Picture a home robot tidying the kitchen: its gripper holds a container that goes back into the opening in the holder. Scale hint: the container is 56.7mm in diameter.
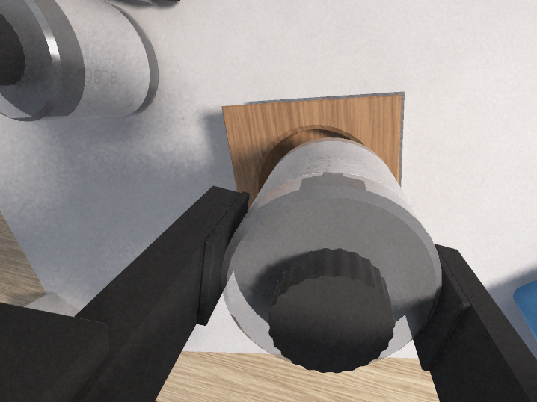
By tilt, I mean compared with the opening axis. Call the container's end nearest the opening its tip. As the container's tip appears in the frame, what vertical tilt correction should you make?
Tip tilted down

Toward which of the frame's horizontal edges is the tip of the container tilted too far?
Toward the top edge

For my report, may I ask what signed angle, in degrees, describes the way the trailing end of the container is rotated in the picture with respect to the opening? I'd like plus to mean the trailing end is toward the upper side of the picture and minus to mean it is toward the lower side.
-4°

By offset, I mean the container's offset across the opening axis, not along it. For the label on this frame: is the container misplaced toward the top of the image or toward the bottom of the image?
Top

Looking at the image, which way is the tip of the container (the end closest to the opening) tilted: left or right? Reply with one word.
left

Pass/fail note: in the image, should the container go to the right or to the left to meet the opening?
To the left

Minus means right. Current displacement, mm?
-10.4 mm

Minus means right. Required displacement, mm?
10.4 mm
